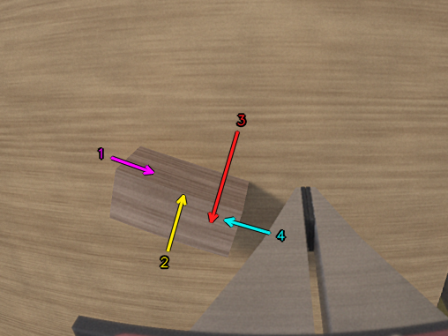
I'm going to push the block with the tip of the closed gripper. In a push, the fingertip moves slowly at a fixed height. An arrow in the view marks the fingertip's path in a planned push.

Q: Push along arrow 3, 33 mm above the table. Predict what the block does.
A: It slides, and turns clockwise by about 35° (seen from above).
